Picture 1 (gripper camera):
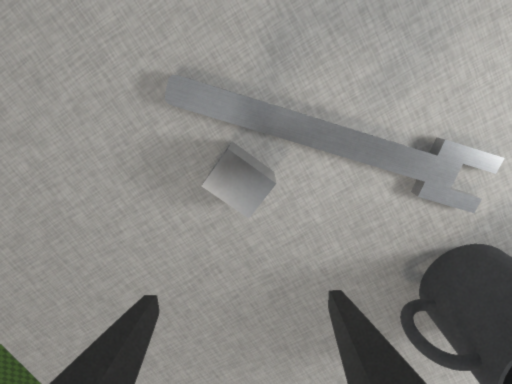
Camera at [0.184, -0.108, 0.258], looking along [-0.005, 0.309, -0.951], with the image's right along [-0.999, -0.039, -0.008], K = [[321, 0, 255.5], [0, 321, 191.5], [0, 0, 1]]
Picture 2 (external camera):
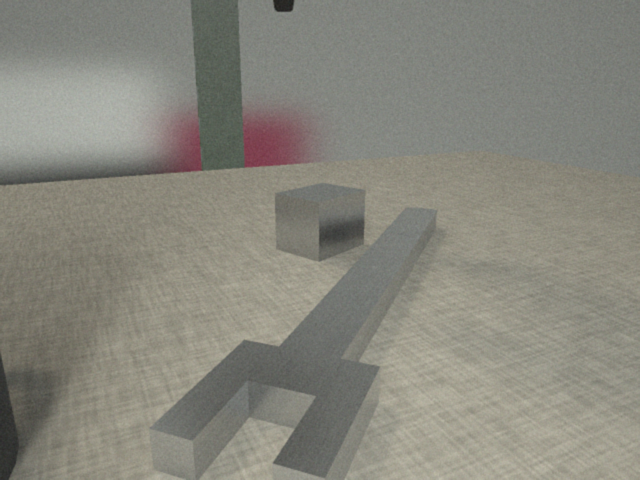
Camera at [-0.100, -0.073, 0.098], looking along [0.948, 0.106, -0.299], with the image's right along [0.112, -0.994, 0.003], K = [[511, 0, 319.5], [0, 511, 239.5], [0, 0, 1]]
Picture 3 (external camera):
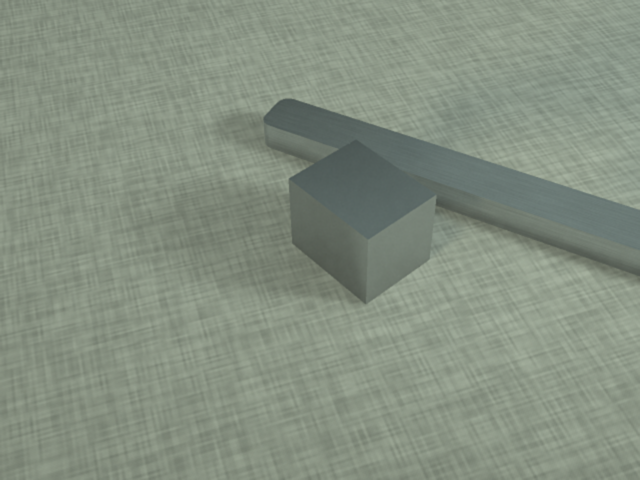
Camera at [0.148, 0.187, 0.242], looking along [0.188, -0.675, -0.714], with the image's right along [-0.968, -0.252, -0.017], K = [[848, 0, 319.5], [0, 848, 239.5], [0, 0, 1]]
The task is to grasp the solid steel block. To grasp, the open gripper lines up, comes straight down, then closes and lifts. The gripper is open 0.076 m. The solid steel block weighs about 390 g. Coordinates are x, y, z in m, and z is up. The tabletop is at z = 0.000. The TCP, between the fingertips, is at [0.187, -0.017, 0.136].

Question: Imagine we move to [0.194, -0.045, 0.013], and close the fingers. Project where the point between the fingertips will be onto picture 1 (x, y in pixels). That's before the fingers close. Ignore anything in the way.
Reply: [242, 171]

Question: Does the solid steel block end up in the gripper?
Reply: Yes
